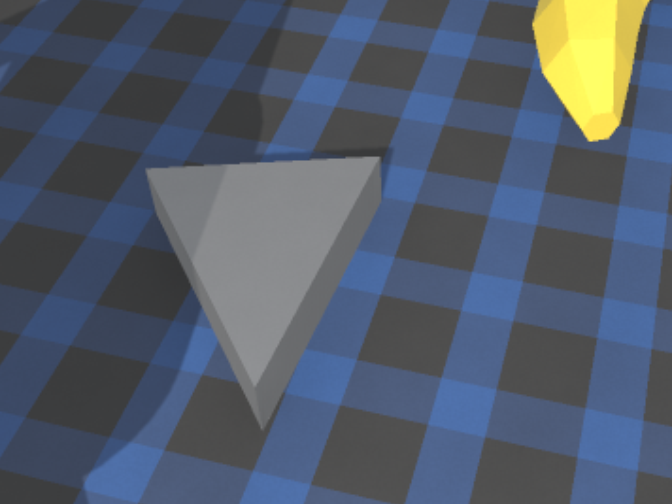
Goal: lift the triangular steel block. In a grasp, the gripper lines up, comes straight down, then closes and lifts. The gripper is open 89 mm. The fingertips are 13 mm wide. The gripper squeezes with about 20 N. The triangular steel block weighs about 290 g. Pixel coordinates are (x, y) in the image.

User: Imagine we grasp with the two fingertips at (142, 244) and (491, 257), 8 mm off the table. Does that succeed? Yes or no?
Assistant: Yes
